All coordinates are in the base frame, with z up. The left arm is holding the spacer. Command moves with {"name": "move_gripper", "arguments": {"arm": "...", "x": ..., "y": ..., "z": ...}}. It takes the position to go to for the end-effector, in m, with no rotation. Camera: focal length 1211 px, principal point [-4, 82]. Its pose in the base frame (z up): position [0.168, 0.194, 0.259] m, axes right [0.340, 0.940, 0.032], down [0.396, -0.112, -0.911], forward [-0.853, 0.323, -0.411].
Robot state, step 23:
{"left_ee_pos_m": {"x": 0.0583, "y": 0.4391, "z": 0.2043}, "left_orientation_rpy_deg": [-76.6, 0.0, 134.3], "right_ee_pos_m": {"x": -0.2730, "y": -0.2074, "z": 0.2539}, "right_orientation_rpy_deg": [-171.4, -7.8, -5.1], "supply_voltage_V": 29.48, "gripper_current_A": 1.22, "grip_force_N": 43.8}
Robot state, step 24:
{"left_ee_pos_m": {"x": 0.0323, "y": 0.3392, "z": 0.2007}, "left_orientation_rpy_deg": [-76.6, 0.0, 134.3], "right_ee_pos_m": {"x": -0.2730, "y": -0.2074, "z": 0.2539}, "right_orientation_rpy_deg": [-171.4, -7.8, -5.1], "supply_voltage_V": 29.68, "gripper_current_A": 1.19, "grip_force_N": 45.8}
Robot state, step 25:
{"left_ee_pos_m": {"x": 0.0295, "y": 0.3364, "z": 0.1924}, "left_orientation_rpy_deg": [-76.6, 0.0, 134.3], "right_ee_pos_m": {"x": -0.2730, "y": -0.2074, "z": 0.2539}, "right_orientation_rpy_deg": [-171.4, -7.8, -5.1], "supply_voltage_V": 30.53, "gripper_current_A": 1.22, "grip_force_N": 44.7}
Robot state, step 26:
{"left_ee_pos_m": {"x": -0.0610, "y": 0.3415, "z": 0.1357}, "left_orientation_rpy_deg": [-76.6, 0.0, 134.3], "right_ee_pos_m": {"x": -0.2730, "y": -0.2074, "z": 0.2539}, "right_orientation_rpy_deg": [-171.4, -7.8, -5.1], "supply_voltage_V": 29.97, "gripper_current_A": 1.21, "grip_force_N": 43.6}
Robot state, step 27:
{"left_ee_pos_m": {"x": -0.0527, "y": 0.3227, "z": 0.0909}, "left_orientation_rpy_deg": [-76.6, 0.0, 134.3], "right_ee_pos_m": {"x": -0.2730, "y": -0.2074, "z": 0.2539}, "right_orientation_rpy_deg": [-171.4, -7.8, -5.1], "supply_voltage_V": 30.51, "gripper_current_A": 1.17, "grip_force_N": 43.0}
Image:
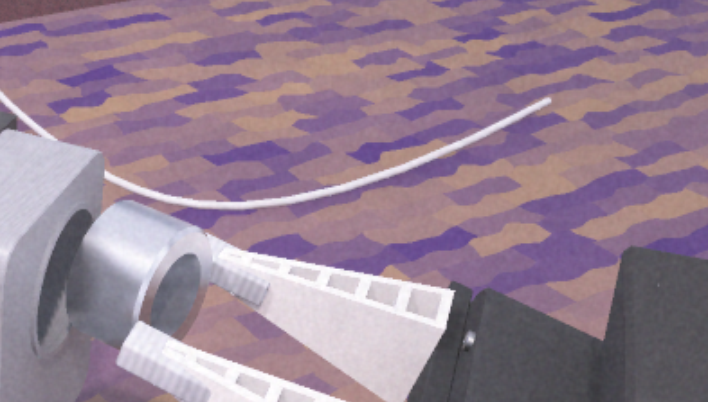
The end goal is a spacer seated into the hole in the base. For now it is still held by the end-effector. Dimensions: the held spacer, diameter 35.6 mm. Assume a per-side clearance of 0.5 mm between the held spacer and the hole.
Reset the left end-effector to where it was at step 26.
{"name": "move_gripper", "arguments": {"arm": "left", "x": -0.0610, "y": 0.3415, "z": 0.1357}}

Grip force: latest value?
43.0 N
